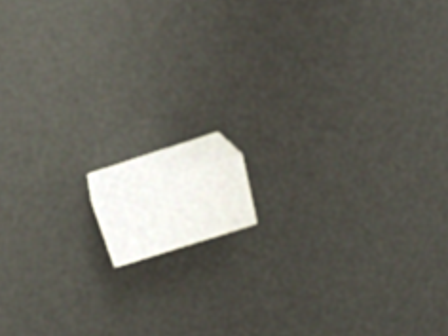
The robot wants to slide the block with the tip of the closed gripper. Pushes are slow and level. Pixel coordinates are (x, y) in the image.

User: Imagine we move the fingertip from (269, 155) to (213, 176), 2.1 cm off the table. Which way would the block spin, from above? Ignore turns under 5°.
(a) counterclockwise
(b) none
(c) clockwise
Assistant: b
